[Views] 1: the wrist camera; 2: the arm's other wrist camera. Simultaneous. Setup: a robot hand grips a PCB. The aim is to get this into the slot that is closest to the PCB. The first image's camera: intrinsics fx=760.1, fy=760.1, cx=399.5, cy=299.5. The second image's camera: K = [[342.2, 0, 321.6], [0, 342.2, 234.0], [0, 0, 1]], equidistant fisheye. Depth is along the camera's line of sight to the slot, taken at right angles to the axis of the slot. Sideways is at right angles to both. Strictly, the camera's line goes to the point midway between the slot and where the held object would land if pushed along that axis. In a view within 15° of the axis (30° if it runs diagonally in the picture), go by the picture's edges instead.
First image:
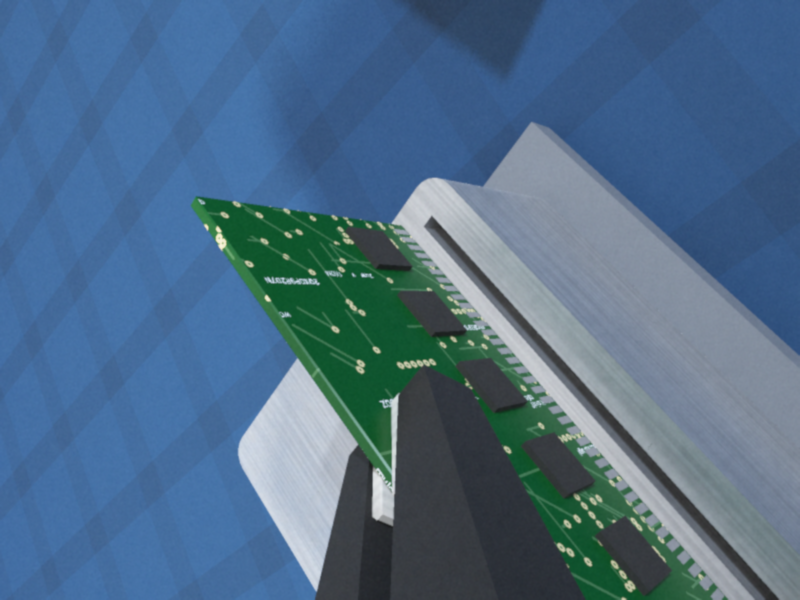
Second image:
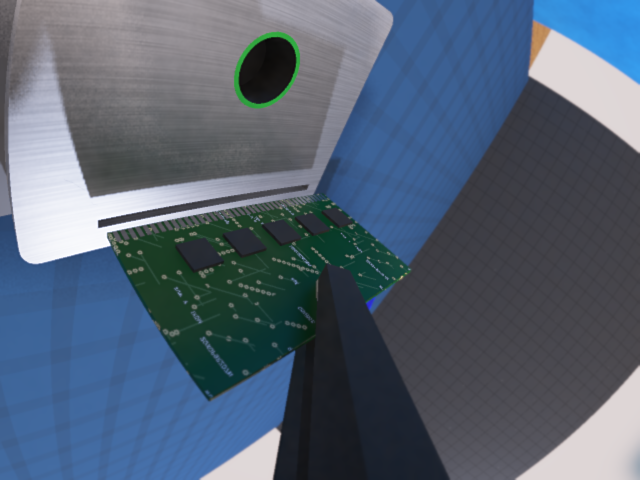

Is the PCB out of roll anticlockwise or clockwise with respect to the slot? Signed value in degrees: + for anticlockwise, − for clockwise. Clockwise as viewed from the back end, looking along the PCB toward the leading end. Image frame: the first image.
0
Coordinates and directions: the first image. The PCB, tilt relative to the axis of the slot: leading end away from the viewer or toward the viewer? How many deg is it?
away, 2 deg
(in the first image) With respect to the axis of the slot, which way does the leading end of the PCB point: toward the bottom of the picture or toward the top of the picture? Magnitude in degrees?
0 deg
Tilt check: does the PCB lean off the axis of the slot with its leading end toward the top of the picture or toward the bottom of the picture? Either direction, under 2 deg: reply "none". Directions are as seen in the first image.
none
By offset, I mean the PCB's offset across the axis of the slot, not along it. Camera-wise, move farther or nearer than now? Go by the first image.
Nearer
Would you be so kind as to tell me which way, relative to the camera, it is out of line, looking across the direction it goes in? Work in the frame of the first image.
Away from the camera
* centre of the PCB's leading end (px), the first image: (554, 406)
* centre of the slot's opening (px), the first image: (579, 390)
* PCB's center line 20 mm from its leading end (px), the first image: (487, 422)
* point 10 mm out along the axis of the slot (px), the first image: (550, 398)
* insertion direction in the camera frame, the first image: [0.62, -0.01, 0.78]
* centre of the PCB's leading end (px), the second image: (238, 208)
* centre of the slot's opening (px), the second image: (225, 200)
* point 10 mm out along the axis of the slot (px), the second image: (244, 218)
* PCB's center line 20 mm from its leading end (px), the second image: (281, 252)
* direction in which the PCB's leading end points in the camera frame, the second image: [-0.68, -0.63, 0.38]
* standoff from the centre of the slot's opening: 7.2 mm
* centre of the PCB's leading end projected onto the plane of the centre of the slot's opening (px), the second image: (225, 195)
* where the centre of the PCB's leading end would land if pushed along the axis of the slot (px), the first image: (575, 400)
